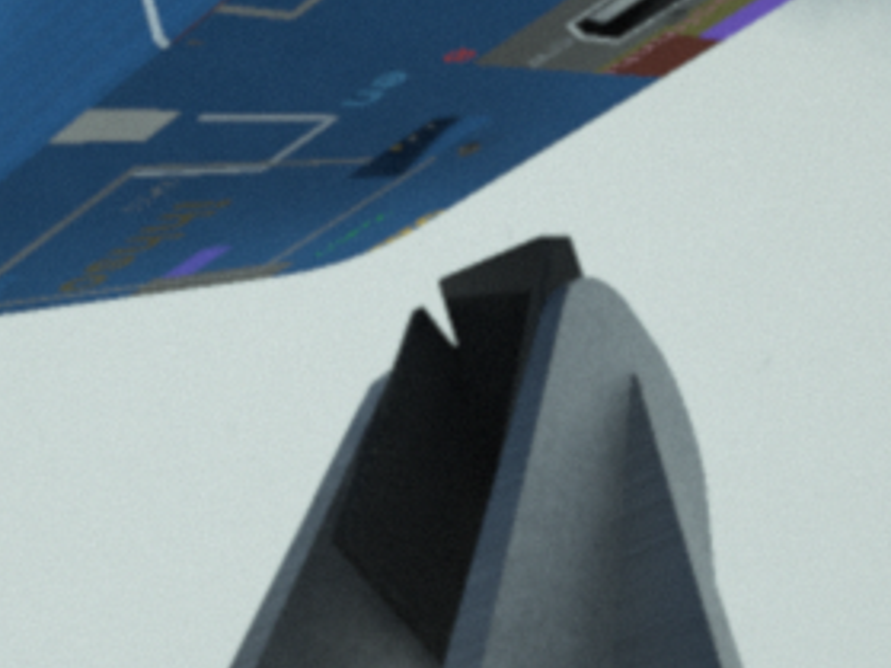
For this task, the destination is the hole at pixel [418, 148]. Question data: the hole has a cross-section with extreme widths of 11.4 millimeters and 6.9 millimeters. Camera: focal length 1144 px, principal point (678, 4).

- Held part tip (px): (504, 256)
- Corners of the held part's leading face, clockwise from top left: (433, 279), (543, 232), (572, 233), (468, 277)
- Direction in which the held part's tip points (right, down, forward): [-0.35, -0.89, 0.29]
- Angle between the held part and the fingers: 53 deg

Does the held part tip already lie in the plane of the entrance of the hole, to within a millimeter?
No
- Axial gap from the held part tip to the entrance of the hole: 9.1 mm
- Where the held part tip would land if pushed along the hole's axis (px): (470, 162)
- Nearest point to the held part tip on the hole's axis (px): (454, 251)

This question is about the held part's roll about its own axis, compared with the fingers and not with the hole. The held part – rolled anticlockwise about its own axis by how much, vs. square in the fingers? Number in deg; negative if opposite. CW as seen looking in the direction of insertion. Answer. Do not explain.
0

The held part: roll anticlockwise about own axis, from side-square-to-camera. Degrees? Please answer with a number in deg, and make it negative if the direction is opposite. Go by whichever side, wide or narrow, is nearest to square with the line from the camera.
24

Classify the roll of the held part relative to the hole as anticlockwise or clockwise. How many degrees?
Clockwise, 14 deg

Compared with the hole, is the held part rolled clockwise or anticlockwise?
Clockwise

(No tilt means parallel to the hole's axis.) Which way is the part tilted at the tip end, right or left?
Right

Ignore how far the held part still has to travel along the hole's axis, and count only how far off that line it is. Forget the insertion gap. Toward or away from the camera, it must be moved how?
Toward the camera

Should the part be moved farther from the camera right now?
No

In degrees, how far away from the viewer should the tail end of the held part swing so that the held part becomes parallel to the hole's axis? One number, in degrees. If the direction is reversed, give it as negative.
-2
